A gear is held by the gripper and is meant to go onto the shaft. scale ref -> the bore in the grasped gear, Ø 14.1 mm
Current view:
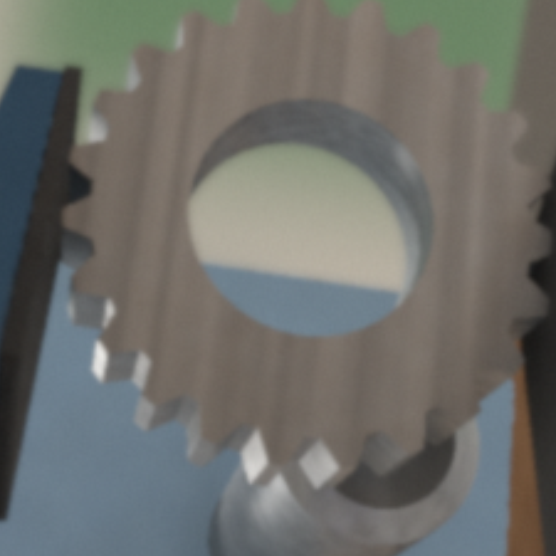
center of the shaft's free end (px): (381, 431)
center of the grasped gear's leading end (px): (291, 252)
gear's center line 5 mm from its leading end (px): (303, 229)
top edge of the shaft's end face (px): (377, 357)
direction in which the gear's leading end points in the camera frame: [-0.05, 0.39, 0.92]
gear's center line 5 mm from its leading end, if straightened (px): (302, 228)
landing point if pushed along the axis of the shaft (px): (286, 263)
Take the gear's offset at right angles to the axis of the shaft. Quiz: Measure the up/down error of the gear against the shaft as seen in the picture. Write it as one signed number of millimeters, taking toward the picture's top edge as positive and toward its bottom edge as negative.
+10.4 mm
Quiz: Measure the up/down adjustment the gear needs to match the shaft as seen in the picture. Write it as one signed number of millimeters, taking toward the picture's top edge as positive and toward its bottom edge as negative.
-10.4 mm
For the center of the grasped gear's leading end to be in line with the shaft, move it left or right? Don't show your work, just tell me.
right
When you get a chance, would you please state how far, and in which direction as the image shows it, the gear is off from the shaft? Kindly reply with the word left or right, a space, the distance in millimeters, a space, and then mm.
left 5.4 mm
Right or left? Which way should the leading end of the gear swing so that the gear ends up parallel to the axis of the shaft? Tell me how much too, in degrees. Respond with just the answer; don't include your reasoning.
right, 1 deg
